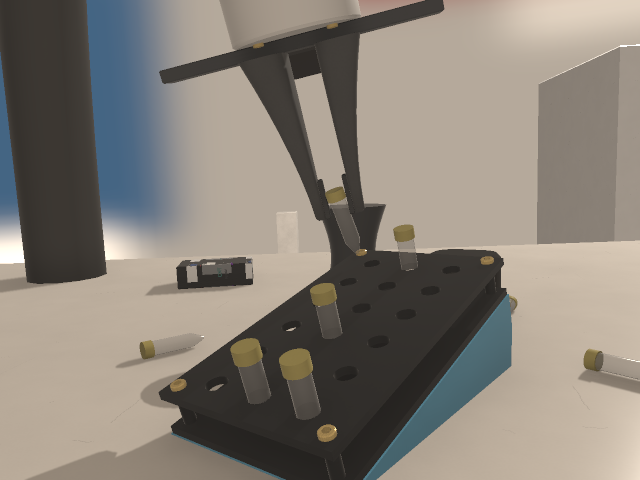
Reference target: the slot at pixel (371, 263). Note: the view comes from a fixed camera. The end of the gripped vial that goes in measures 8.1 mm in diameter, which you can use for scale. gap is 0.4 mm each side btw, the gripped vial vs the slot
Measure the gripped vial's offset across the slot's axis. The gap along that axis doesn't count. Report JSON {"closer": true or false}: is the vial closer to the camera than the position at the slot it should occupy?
{"closer": false}

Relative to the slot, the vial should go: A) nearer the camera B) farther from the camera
A

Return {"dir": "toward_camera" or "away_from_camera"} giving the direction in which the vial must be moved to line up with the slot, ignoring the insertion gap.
{"dir": "toward_camera"}

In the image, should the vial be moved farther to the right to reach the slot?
Yes

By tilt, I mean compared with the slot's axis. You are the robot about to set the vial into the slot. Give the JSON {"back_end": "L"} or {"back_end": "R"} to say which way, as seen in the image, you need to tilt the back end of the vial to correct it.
{"back_end": "R"}

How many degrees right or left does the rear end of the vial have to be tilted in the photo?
9° right.

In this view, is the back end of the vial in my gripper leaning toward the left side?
Yes
